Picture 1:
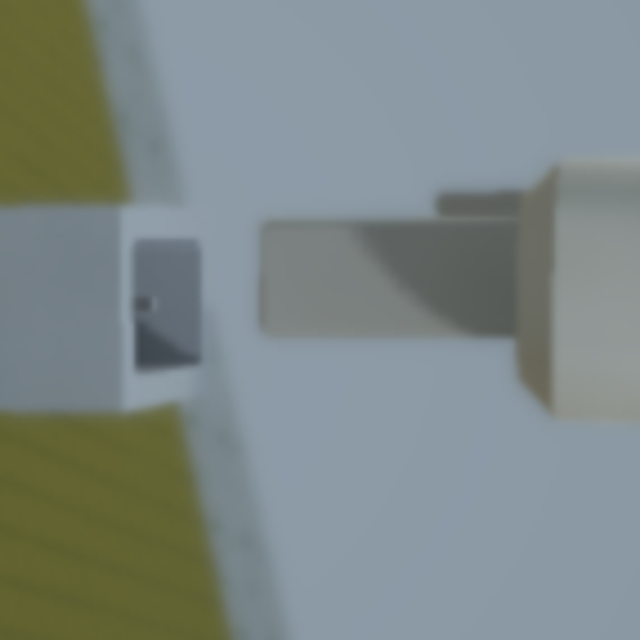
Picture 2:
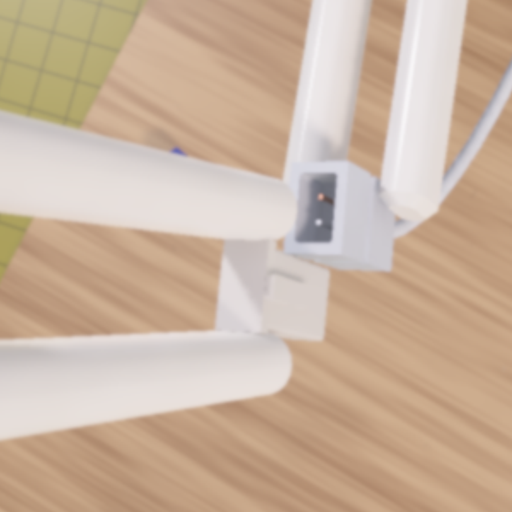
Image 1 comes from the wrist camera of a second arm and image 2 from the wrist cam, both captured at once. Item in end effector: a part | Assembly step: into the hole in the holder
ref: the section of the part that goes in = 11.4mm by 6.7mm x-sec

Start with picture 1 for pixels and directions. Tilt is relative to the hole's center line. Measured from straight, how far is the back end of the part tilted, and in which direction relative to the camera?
2°, toward the camera

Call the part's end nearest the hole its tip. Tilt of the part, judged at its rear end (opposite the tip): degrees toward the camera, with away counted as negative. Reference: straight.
2°

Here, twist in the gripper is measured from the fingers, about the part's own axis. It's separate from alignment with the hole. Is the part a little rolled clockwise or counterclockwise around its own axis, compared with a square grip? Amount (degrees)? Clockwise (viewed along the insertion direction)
0°

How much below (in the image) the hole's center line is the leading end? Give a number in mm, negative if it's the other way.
-1.5

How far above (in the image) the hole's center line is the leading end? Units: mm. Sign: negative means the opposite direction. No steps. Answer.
1.5

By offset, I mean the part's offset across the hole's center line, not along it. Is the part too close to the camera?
No.
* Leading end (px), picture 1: (288, 276)
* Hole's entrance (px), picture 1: (168, 304)
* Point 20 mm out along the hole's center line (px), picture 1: (546, 303)
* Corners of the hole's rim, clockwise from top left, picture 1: (132, 238), (200, 238), (202, 364), (133, 376)
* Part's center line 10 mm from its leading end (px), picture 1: (454, 275)
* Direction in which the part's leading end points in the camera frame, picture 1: [-0.92, 0.00, 0.39]
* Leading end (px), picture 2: (308, 304)
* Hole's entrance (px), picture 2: (315, 207)
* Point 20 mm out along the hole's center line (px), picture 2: (254, 181)
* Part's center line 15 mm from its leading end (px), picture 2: (261, 290)
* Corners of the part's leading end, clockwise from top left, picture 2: (292, 268), (330, 269), (324, 341), (286, 338)
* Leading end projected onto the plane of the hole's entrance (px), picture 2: (314, 305)
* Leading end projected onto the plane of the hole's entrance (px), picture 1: (251, 276)
